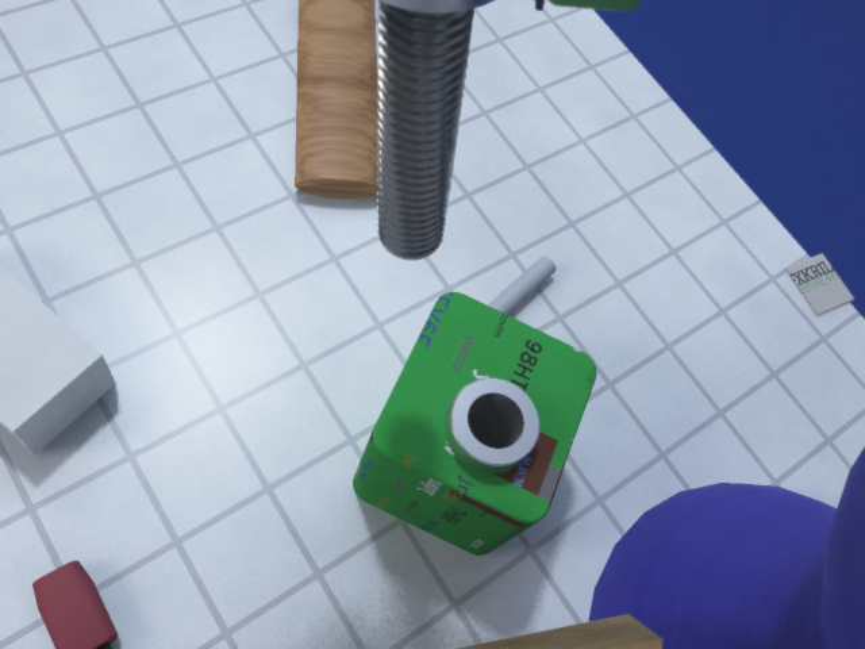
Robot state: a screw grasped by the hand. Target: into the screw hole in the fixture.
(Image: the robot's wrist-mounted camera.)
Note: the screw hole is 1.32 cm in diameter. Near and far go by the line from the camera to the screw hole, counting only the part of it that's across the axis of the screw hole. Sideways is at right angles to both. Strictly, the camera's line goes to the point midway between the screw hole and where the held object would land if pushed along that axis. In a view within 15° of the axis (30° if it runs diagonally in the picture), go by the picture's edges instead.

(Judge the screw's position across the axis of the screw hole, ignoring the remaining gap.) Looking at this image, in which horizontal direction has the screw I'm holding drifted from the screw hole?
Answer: To the left.
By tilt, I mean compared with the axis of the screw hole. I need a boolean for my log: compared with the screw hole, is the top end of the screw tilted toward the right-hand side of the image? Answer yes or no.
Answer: no
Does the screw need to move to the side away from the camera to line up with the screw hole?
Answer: No
